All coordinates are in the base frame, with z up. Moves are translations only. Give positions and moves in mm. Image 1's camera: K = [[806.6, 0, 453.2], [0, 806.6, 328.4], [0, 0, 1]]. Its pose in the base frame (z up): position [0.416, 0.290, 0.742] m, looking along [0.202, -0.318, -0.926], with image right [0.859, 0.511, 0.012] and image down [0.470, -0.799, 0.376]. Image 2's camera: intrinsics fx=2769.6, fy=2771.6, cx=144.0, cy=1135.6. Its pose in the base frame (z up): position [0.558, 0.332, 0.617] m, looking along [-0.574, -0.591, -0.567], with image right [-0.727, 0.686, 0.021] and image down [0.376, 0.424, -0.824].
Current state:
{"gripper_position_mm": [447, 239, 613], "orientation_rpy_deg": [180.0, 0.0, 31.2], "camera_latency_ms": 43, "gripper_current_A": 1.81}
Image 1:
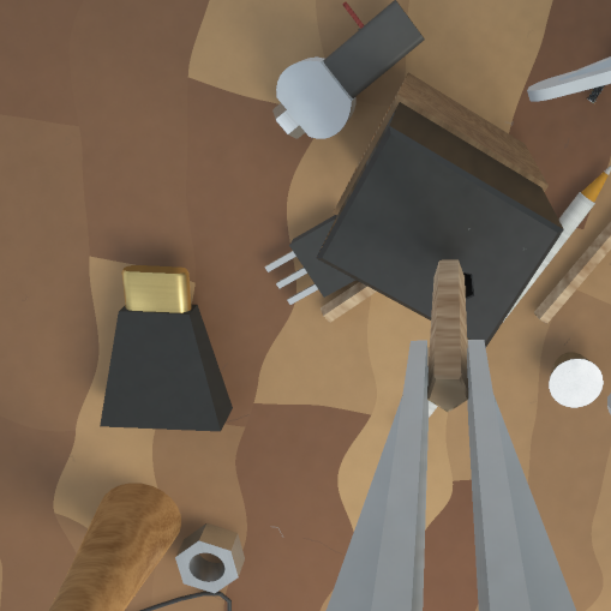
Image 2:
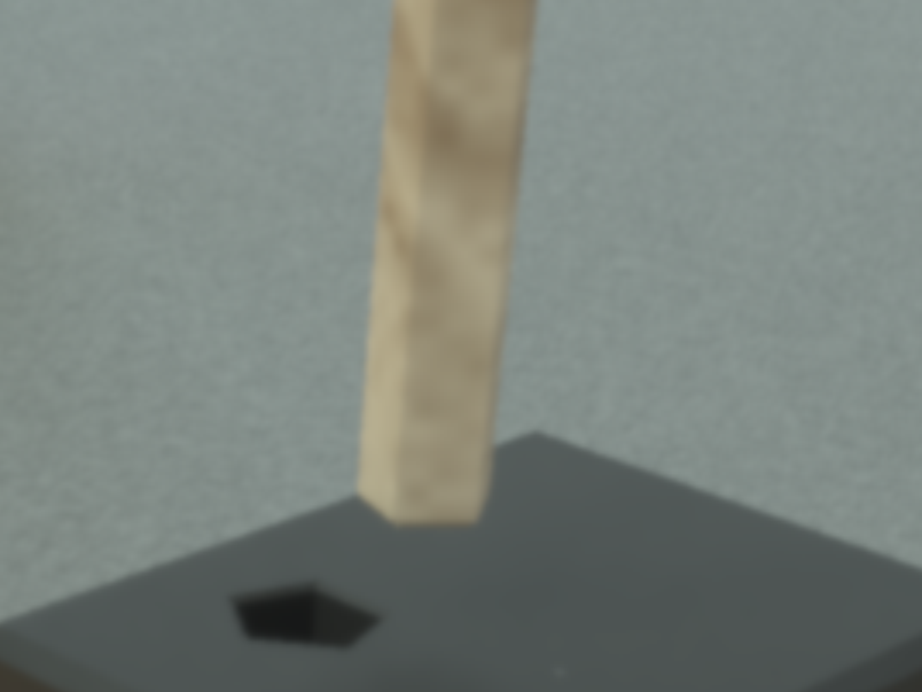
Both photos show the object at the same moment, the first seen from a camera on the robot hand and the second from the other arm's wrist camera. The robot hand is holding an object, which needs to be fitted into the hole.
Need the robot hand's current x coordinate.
447 mm
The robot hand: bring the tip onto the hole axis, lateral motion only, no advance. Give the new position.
[452, 235, 613]
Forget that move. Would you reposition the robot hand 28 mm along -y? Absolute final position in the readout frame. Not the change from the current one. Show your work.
Now at [447, 239, 613]
Move by [0, -28, 0]
x: 447 + 0 = 447
y: 239 - 28 = 211
z: 613 + 0 = 613
So: [447, 211, 613]
